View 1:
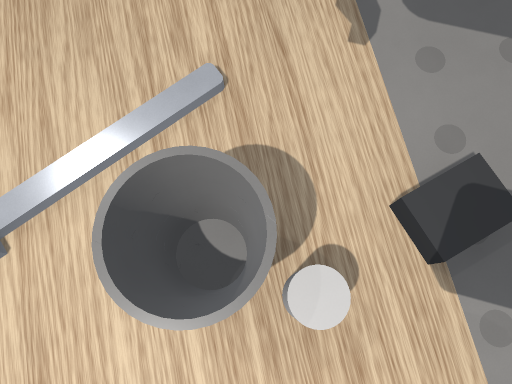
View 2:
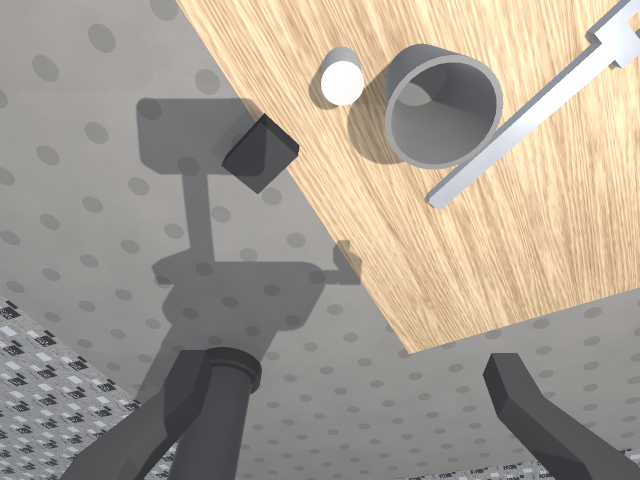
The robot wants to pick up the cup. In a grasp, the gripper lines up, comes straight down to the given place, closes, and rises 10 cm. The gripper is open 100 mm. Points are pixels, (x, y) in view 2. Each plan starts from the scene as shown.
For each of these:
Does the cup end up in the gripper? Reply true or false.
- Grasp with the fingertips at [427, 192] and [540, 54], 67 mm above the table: false
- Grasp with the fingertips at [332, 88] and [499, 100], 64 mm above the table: true
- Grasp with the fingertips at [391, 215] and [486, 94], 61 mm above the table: false
